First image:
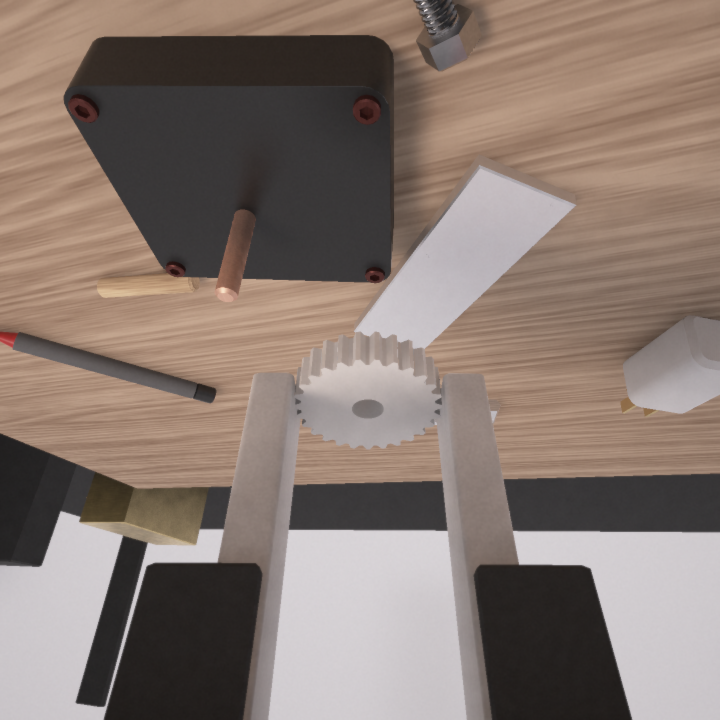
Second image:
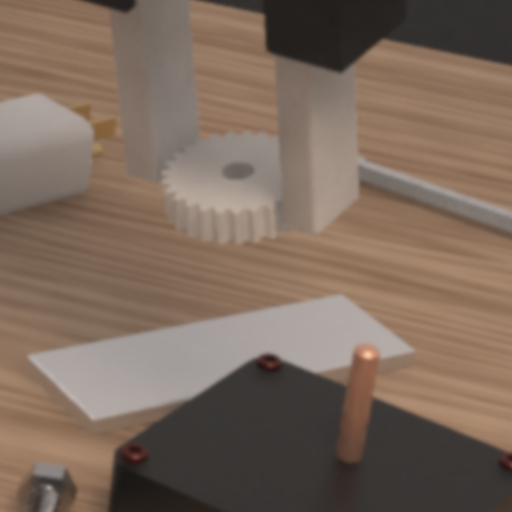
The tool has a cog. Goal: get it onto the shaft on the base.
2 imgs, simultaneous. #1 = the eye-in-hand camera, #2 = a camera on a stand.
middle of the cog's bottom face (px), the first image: [368, 381]
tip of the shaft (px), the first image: [225, 297]
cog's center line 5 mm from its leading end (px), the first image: [367, 397]
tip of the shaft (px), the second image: [367, 347]
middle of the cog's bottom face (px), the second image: [239, 201]
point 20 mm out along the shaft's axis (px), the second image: [381, 273]
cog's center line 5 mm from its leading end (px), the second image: [238, 184]
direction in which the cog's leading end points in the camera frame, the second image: [0.08, 0.76, 0.64]
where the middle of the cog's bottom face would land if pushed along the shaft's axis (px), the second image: [228, 285]
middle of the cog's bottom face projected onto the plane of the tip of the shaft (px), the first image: [373, 308]

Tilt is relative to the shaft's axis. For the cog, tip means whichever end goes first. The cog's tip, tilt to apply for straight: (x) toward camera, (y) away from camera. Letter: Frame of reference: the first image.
x

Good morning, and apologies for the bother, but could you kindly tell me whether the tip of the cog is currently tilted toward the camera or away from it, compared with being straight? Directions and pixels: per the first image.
Away

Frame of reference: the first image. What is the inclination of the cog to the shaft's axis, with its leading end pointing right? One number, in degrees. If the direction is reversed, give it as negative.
-1

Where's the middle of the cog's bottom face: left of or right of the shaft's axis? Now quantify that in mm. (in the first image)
right, 41.2 mm

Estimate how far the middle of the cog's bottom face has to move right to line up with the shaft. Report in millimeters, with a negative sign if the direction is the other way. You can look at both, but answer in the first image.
-41.2
